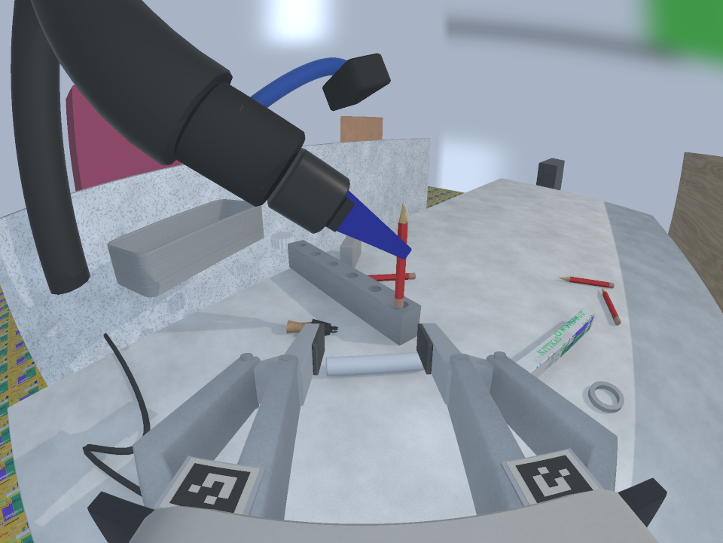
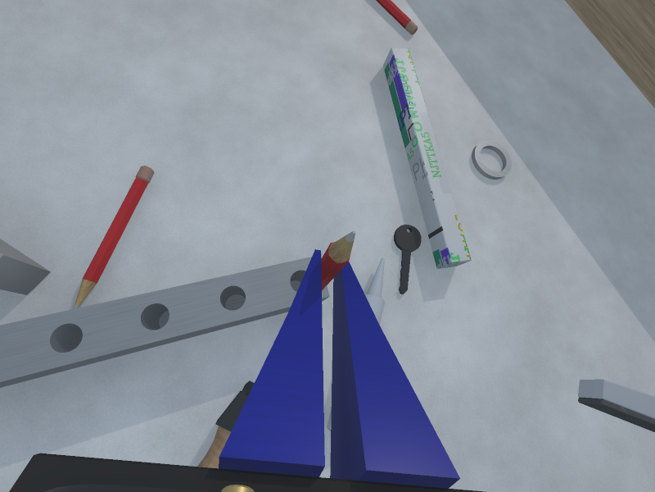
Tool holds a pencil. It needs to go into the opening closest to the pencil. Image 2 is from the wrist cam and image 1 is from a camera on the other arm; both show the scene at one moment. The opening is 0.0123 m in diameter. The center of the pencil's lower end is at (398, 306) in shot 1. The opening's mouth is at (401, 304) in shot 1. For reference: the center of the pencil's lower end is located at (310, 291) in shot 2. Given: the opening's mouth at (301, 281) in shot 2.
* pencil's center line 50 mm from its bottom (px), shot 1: (401, 251)
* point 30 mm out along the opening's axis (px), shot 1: (403, 273)
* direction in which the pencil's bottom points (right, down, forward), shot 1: [0.00, 0.92, 0.39]
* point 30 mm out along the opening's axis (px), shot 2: (310, 268)
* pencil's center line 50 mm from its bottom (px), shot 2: (326, 269)
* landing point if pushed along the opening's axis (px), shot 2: (310, 291)
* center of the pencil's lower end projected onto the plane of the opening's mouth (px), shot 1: (398, 308)
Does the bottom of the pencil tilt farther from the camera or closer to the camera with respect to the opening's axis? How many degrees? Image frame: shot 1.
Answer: closer, 2°
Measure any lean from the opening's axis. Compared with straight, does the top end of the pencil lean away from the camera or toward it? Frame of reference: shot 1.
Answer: away
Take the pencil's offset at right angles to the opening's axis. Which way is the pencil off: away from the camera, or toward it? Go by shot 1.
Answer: toward
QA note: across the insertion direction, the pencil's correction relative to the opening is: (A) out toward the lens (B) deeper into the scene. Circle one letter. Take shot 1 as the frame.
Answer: B
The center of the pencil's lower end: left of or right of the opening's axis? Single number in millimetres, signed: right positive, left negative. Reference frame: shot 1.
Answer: -2.2
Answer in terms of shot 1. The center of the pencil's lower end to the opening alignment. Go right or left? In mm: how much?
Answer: right, 2.2 mm
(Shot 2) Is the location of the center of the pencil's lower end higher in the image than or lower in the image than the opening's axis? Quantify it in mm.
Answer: lower, 5.4 mm
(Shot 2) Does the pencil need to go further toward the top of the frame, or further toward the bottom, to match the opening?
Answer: Further toward the top
